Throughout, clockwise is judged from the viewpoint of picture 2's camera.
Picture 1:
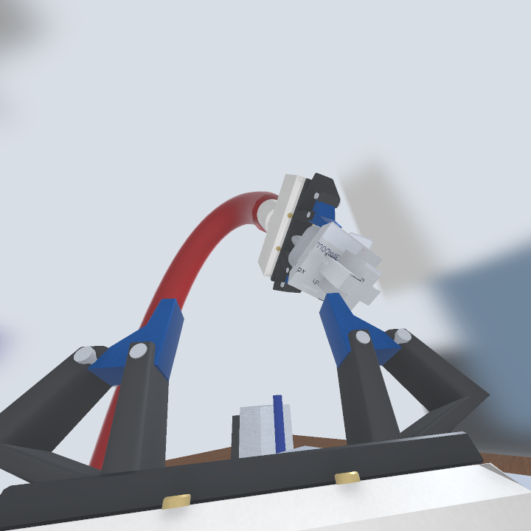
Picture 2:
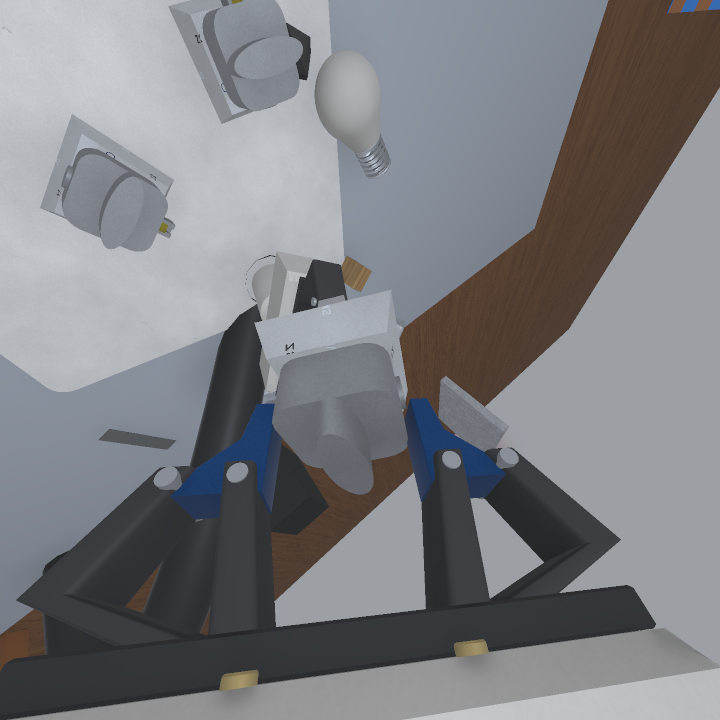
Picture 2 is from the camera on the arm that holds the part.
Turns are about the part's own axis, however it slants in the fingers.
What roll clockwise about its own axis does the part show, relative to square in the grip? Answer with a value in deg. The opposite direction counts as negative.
-16
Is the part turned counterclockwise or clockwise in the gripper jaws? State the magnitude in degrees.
Counterclockwise, 16 deg
